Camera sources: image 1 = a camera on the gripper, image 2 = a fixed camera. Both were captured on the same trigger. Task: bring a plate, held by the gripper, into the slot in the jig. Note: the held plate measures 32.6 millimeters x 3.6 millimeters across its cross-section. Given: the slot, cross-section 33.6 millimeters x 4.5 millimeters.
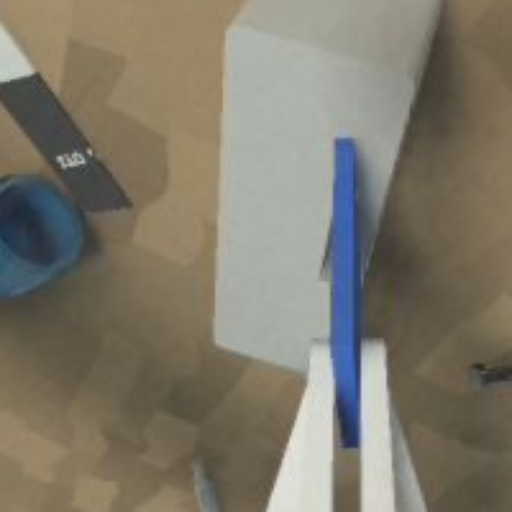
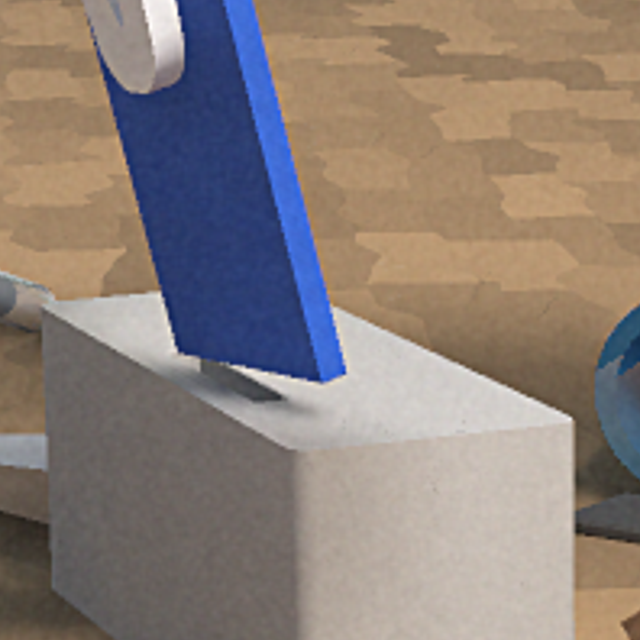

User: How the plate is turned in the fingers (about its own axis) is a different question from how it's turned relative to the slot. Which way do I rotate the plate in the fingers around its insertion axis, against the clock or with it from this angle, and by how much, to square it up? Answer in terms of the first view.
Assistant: With the clock, 3°
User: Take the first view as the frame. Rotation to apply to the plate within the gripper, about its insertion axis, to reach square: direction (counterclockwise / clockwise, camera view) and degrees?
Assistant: clockwise, 3°
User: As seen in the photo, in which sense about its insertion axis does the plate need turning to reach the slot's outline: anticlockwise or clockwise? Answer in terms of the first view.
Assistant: clockwise
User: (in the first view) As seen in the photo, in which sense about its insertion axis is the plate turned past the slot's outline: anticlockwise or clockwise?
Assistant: anticlockwise
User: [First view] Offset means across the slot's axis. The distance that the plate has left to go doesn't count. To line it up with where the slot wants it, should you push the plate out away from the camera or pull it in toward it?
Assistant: Push out
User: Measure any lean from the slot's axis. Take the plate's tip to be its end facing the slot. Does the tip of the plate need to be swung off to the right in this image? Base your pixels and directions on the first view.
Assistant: Yes.
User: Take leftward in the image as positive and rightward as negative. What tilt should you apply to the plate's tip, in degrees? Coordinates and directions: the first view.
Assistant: -13°
